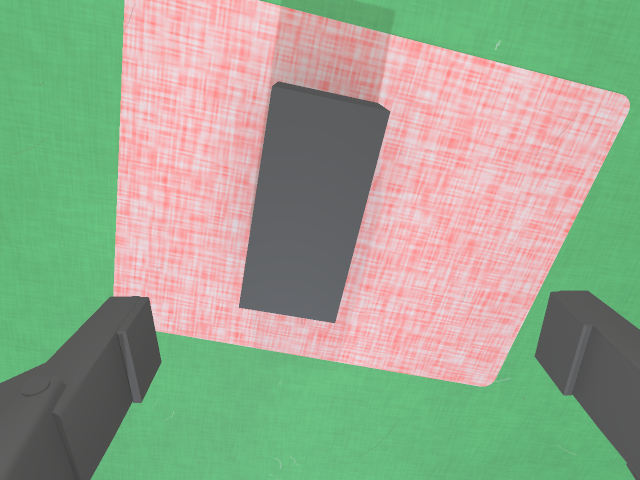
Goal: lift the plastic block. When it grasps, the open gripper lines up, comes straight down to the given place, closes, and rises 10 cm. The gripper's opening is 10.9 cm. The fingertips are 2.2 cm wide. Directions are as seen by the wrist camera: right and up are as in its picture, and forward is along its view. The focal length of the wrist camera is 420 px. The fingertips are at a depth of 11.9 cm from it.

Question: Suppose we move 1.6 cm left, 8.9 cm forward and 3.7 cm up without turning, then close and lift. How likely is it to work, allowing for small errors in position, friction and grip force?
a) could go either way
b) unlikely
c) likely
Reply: a

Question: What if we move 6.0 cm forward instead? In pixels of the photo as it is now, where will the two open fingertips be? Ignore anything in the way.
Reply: (211, 299) and (467, 296)

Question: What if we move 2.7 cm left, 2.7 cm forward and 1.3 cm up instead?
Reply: (109, 274) and (423, 270)
